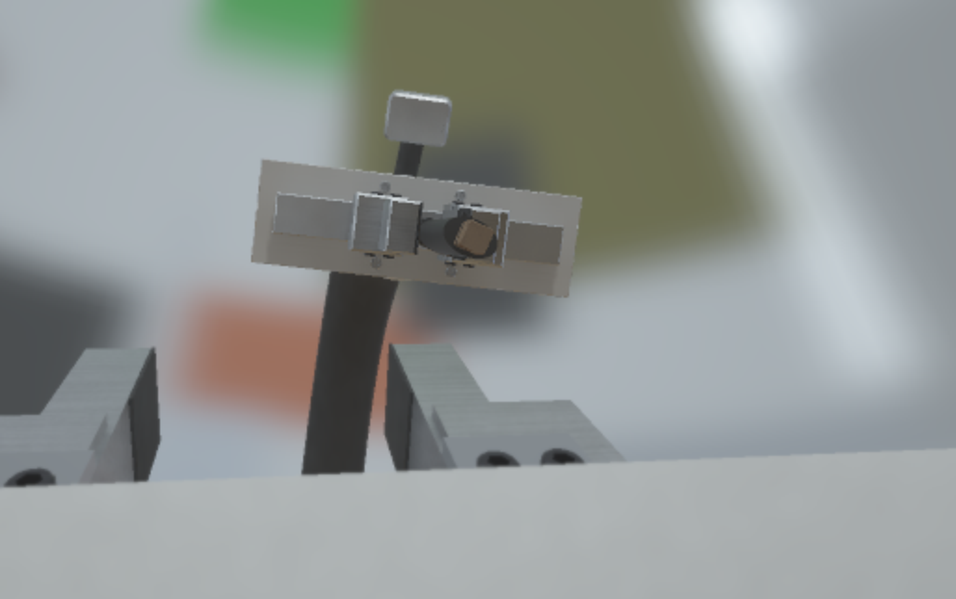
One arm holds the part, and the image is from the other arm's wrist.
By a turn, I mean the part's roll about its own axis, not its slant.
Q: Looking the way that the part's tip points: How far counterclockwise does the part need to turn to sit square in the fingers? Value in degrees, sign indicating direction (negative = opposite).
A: -17

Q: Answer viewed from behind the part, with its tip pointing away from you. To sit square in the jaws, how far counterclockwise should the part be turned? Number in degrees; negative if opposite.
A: -17
